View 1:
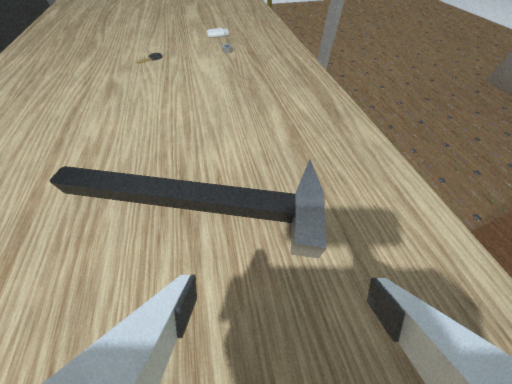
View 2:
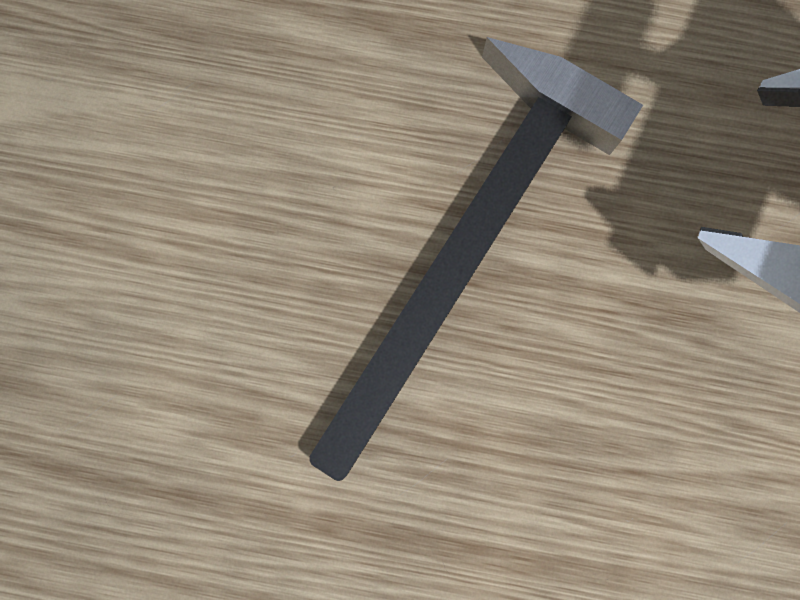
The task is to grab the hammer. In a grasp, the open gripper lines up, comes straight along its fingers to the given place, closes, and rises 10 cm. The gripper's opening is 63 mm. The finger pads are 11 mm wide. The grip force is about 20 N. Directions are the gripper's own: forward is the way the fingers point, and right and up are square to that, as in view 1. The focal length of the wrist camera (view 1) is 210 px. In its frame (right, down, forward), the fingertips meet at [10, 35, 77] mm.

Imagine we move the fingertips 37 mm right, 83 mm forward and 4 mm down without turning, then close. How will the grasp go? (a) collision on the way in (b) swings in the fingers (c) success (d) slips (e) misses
c

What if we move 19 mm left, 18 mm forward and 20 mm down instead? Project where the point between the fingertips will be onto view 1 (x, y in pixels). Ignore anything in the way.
[235, 296]

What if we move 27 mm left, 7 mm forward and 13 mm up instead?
[212, 245]

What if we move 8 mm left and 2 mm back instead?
[260, 291]

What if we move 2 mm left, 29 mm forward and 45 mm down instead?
[269, 320]
